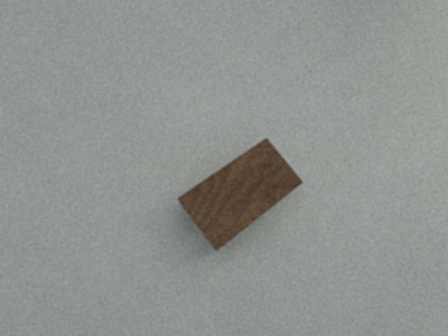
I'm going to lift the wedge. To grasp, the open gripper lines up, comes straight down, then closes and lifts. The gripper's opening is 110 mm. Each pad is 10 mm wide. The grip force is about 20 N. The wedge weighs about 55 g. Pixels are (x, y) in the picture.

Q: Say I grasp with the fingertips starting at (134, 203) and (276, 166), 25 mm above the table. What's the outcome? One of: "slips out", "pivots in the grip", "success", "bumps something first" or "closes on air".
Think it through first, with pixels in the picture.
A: Way in: clear.
The fingers overlap it by 15 mm from their tips.
They meet a corner or a slope.
That's too steep for friction to hold.
Answer: slips out
